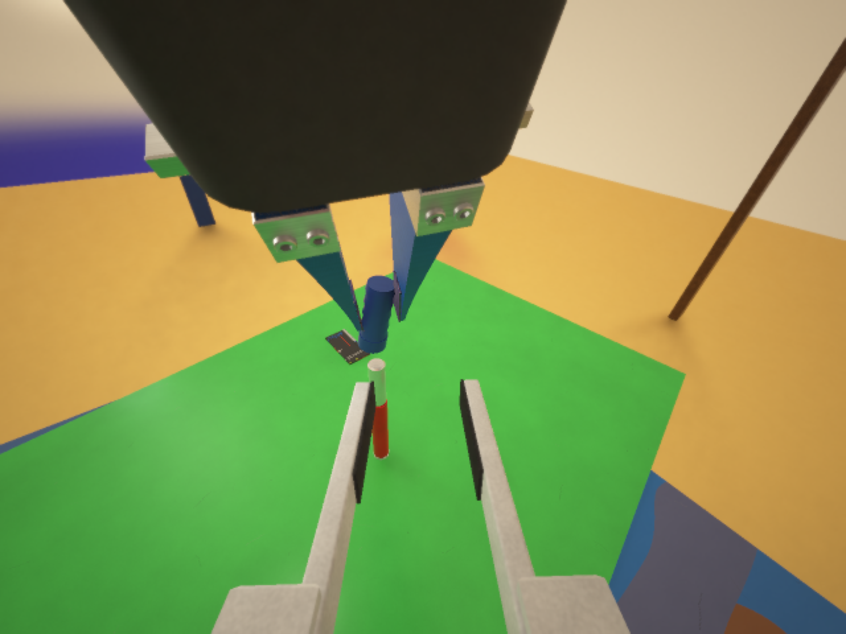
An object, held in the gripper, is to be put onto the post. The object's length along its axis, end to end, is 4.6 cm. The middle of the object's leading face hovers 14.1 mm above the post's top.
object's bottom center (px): [372, 343]
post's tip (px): [376, 363]
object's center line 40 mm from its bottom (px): [380, 292]
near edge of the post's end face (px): [376, 368]
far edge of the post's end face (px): [376, 358]
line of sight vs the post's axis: 44.7 deg
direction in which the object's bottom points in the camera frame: [-0.21, 0.75, 0.63]
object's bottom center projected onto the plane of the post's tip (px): [373, 359]

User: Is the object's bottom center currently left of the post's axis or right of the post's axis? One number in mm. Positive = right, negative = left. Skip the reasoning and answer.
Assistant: -2

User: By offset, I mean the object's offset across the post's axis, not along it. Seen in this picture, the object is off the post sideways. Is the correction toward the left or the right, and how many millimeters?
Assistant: Toward the right, 2 mm

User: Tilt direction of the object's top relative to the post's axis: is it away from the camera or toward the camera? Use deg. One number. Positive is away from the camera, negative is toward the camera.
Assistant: -3.5

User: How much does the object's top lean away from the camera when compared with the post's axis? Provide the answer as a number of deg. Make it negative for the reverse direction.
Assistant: -3.5

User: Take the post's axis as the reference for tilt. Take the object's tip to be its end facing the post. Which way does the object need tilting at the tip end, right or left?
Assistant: Right

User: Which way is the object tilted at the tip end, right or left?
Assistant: Left

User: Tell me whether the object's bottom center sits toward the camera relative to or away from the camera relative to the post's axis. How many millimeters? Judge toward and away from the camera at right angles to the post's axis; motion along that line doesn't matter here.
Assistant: away, 3 mm

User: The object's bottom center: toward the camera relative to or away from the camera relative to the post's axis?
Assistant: away
